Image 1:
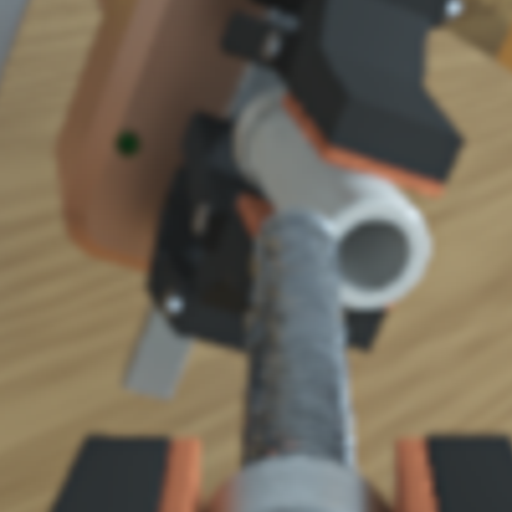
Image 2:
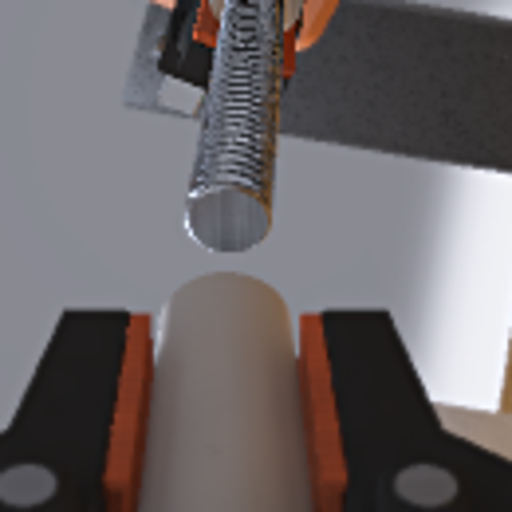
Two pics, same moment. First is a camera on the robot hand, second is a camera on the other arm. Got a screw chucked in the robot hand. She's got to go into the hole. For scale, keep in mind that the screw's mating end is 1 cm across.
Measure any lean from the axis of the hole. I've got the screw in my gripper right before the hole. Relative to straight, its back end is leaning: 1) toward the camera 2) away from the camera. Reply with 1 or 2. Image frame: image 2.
1
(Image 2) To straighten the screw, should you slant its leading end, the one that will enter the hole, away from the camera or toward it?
toward
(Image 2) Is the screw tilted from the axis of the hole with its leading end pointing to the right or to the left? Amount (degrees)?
Left, 5°
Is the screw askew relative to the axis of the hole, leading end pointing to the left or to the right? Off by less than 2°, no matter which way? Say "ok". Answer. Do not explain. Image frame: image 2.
Left
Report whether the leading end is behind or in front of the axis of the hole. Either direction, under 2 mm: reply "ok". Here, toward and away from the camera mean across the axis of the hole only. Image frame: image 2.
In front
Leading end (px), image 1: [296, 244]
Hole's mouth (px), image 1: [372, 256]
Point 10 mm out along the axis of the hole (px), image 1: [395, 289]
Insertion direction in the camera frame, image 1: [-0.22, -0.35, 0.91]
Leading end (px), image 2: [227, 222]
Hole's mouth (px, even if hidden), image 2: [225, 327]
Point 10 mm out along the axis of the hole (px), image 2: [225, 283]
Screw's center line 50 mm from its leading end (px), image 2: [253, 21]
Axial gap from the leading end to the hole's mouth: 3.8 mm
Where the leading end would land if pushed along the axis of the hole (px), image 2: [227, 237]
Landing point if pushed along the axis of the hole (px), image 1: [289, 232]
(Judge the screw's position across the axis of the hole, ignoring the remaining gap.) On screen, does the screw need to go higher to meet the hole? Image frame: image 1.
No
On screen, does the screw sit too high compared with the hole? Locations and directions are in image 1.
Yes
